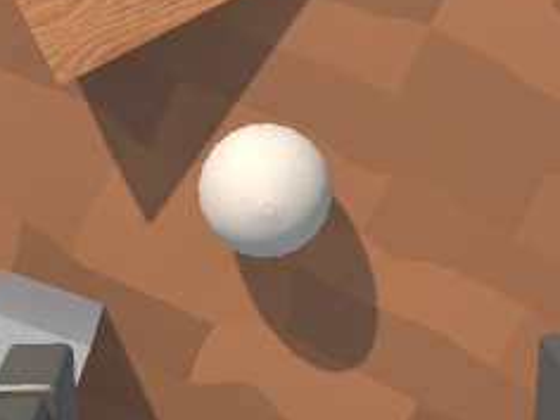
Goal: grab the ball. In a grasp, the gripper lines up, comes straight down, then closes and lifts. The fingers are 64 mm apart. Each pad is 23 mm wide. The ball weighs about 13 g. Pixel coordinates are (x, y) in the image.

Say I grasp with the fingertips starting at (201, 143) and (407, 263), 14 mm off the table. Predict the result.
It's held firmly, and lifts cleanly.
